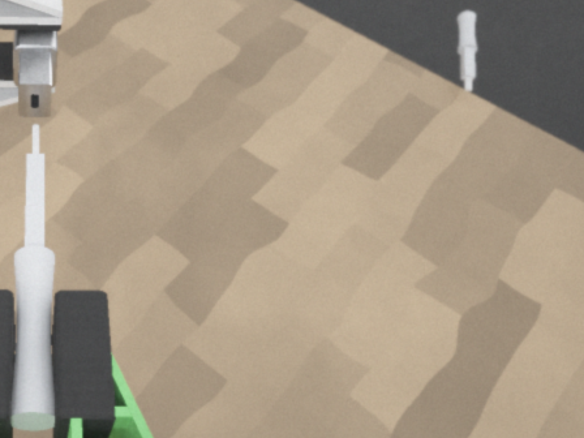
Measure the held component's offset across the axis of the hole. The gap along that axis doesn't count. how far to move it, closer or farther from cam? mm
closer, 5.6 mm
